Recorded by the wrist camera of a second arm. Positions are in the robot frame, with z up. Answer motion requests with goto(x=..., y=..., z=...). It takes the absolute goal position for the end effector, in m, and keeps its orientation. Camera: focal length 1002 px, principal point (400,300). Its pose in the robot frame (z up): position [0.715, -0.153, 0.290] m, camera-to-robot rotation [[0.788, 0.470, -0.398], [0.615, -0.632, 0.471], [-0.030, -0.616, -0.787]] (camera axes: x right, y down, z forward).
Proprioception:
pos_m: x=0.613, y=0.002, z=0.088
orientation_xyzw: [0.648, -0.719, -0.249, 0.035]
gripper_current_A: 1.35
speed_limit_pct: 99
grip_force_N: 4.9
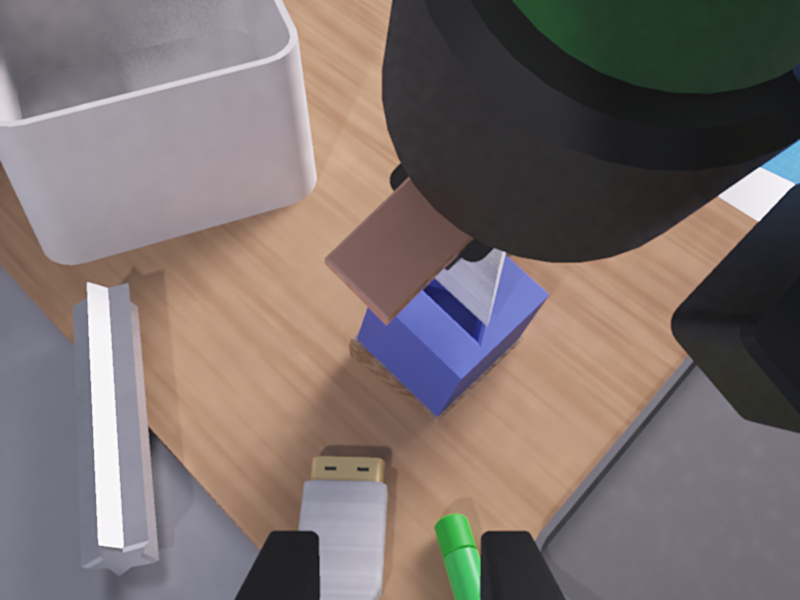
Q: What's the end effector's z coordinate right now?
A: 0.088 m
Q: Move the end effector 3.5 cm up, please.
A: goto(x=0.613, y=0.002, z=0.123)
